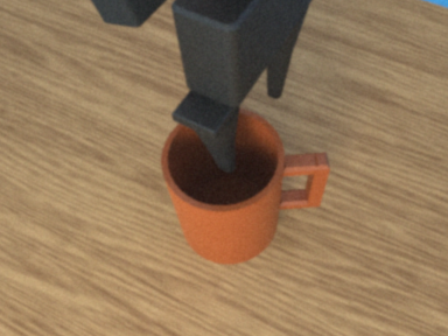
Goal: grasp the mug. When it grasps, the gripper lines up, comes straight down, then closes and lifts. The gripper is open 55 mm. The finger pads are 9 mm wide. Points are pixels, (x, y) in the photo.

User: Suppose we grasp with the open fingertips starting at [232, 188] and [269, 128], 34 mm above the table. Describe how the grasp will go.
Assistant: It's held firmly, and lifts cleanly.
